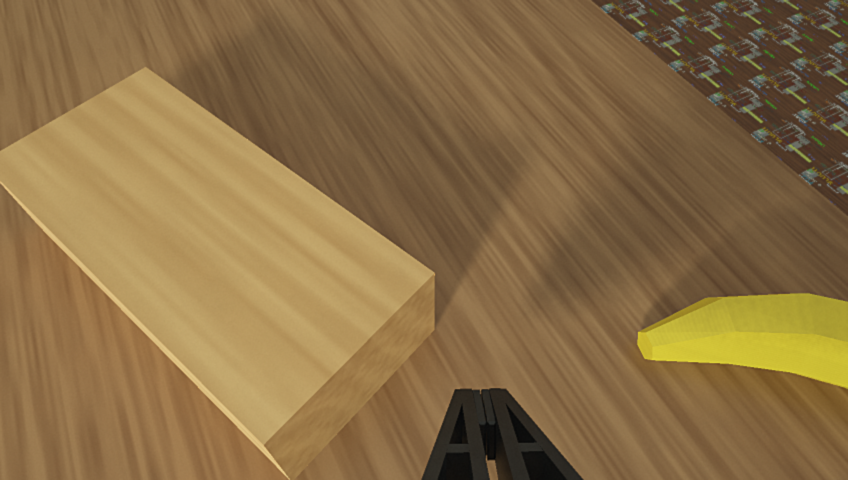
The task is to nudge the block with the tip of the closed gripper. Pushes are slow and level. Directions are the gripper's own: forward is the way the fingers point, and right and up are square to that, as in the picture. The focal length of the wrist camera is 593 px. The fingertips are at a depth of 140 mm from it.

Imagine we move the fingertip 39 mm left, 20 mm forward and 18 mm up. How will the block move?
It slides along with almost no turn.

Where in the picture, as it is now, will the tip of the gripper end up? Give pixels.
(323, 308)

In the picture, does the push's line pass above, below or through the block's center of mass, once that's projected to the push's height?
Through it

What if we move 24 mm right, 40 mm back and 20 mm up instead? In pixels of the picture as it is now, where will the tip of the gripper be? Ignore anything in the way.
(652, 421)

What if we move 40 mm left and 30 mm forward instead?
(328, 355)
